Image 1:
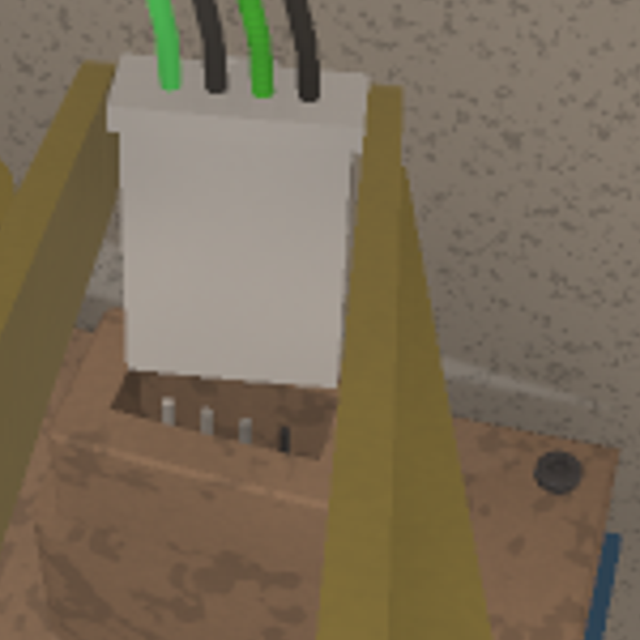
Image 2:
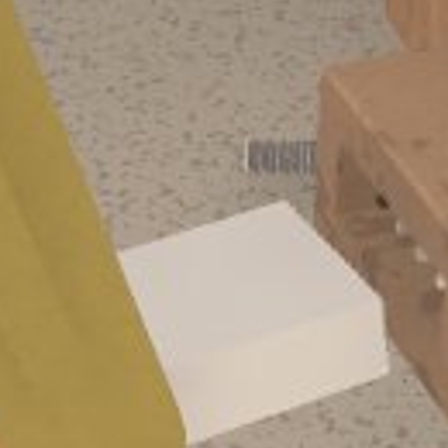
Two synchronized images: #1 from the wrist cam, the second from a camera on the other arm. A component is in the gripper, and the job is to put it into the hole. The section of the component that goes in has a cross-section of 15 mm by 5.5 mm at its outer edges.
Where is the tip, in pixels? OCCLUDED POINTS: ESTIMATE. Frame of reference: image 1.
x=235, y=356
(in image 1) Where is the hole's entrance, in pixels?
x=225, y=404
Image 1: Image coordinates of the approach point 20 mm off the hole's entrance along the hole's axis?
x=223, y=214
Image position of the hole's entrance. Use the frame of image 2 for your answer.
x=386, y=246
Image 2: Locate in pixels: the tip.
x=339, y=282
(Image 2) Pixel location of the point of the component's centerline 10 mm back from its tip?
x=194, y=330
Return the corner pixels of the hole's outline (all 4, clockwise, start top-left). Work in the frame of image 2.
x=339, y=140, x=446, y=280, x=437, y=358, x=334, y=216
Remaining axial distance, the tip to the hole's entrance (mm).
3.2 mm
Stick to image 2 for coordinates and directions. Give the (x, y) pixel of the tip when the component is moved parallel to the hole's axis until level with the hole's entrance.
x=383, y=271
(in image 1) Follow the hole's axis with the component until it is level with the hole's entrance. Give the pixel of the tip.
x=236, y=383
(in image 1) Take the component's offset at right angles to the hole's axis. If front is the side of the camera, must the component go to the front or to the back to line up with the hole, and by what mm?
To the front, 2.0 mm.
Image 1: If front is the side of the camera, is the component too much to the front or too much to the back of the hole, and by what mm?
Too much to the back, 2.0 mm.
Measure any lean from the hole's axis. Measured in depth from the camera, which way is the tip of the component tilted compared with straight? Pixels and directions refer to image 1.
Toward the camera
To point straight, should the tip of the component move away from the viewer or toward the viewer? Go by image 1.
away
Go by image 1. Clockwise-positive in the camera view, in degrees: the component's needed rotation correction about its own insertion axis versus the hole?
11°
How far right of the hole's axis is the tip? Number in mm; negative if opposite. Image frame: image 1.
+0.8
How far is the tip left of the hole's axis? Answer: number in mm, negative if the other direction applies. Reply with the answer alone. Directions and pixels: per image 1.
-0.8
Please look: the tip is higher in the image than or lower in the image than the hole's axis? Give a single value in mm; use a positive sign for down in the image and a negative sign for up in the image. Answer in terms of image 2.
+1.5
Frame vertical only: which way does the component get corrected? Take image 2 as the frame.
Toward the top
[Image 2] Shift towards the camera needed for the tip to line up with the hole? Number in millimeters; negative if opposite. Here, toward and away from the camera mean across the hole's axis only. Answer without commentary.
+1.5
